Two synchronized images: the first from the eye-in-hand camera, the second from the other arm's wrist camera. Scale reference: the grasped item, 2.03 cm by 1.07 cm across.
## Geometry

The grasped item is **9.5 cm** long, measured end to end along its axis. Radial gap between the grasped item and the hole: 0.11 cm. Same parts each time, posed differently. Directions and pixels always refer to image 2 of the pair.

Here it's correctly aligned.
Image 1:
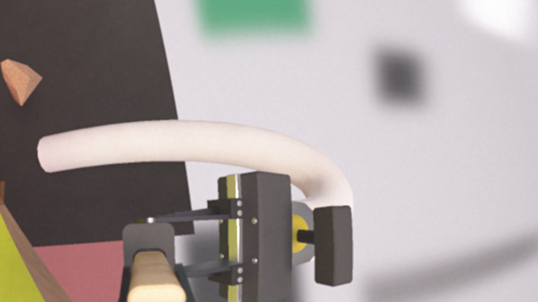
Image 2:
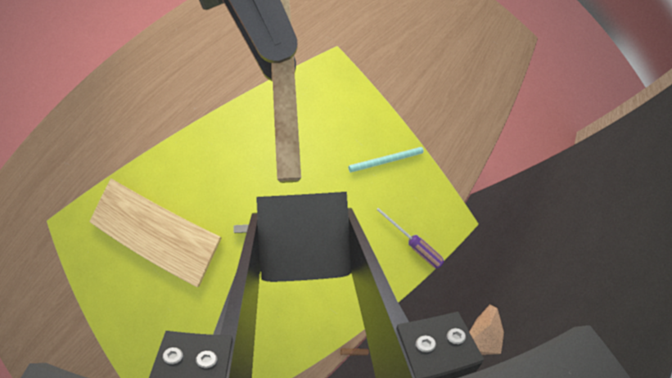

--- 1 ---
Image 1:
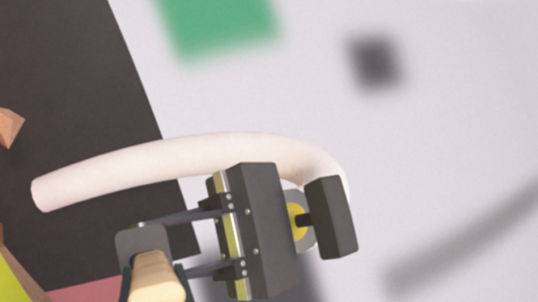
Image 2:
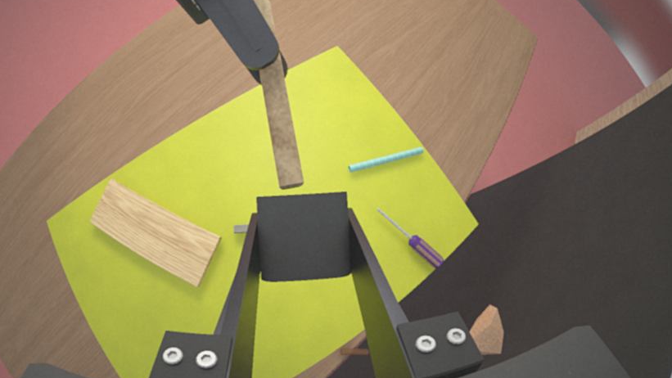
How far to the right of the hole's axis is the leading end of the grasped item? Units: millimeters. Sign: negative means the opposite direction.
0.9
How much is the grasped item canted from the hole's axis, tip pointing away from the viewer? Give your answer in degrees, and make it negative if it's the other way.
0
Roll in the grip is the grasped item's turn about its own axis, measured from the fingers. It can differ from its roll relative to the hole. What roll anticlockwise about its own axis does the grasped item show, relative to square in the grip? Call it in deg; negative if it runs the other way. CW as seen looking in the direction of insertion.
12
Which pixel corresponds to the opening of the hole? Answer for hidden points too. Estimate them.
x=290, y=195
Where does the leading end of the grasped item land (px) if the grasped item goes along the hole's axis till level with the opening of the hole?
x=292, y=195

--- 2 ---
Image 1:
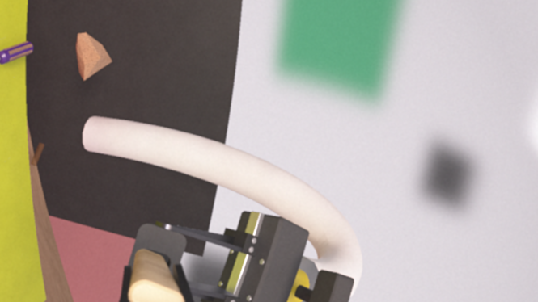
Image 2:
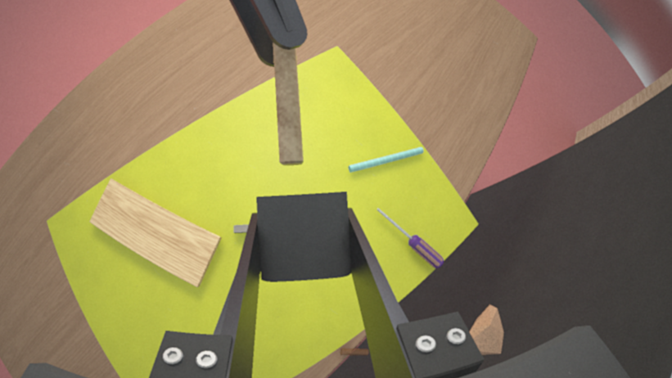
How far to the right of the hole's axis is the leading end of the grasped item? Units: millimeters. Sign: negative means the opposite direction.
1.7
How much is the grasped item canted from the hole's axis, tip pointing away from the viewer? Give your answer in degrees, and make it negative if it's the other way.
4
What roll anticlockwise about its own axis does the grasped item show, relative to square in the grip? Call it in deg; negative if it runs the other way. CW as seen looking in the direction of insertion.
-25
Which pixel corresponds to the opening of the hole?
x=290, y=195
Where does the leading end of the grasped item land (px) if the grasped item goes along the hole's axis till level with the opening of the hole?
x=293, y=195

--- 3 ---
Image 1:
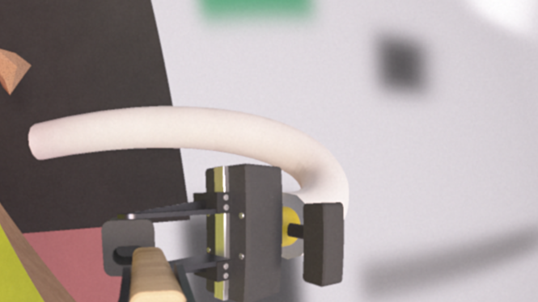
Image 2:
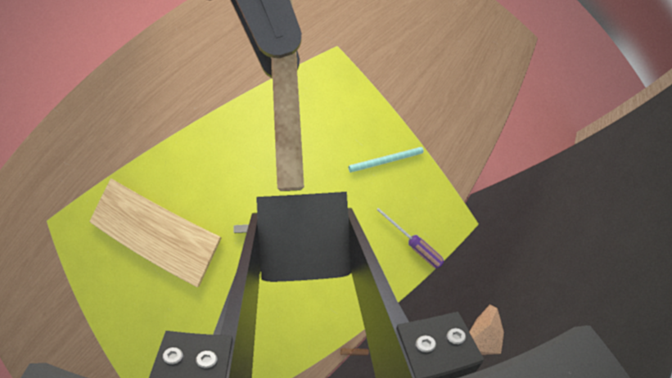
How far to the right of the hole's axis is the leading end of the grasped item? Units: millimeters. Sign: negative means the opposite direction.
0.4
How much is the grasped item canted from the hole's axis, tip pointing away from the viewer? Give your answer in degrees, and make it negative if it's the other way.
1
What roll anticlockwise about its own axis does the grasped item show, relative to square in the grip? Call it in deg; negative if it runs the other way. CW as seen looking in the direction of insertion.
0
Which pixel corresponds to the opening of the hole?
x=290, y=195
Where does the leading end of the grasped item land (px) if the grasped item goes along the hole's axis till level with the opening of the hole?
x=291, y=194
